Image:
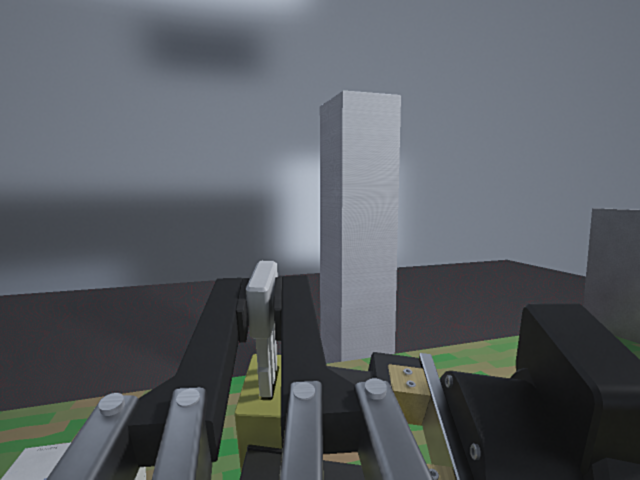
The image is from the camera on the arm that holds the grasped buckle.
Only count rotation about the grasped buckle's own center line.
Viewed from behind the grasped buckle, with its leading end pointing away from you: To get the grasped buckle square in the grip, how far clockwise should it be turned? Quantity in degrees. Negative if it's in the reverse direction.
-7
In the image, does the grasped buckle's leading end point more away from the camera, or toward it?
away
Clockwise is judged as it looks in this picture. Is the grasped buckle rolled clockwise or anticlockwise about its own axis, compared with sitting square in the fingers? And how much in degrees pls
clockwise, 7°
